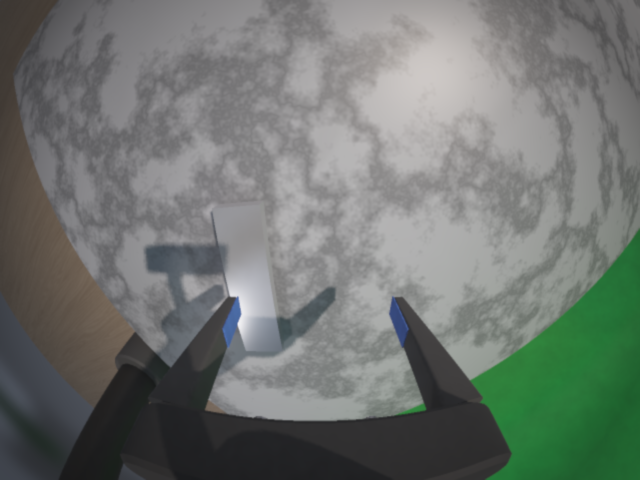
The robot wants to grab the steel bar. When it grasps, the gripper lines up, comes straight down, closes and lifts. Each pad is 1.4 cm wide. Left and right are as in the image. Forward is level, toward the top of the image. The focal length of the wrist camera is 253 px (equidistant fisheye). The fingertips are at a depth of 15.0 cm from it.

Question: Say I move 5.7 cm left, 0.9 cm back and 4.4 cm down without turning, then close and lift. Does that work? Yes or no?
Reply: No

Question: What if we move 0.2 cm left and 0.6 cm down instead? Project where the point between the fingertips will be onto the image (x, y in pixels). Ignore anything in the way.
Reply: [311, 301]

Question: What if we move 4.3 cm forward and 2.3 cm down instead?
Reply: [314, 227]

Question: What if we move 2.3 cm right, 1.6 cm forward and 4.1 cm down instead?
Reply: [346, 254]

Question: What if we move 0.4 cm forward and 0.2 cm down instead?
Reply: [315, 300]

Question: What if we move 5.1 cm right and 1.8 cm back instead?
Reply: [391, 325]

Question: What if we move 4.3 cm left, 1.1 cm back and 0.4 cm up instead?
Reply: [247, 323]
